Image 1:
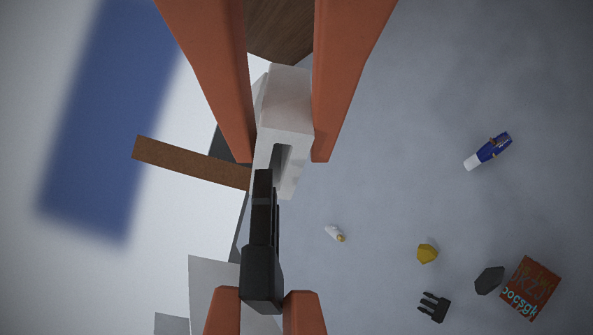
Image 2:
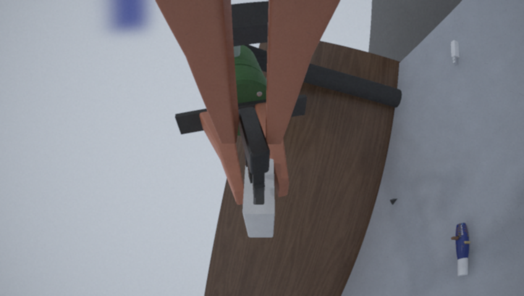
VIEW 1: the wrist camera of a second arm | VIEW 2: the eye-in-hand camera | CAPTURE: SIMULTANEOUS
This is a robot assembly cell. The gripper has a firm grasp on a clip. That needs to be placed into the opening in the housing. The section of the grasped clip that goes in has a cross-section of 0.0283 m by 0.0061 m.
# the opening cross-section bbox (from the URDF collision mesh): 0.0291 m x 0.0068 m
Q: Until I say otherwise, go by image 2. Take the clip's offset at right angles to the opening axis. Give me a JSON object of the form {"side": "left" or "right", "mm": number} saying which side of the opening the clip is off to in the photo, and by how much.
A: {"side": "left", "mm": 2.7}

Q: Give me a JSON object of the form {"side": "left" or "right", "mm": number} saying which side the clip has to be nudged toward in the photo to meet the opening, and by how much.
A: {"side": "right", "mm": 2.7}

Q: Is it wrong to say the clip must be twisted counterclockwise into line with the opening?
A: Yes

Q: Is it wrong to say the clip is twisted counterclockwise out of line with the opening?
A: No

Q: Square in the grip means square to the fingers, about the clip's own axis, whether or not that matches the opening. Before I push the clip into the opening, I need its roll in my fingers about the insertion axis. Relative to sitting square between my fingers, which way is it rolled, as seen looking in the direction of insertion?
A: Counterclockwise

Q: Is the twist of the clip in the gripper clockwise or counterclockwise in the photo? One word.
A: counterclockwise

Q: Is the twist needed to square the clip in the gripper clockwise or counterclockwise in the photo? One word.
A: clockwise

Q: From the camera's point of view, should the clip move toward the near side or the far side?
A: Toward the far side.
